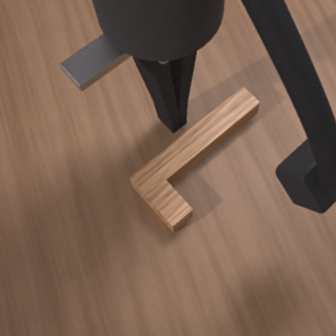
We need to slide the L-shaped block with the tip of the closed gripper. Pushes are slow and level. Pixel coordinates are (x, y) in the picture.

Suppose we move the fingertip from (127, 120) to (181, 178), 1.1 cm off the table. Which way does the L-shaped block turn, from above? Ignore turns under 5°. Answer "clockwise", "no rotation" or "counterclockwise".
counterclockwise
